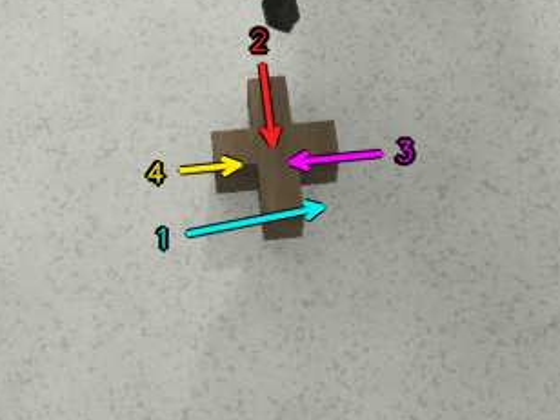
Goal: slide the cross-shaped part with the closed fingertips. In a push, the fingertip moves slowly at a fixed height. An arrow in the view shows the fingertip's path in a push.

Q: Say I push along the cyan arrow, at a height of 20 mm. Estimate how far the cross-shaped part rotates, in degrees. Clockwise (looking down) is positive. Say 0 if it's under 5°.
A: -42
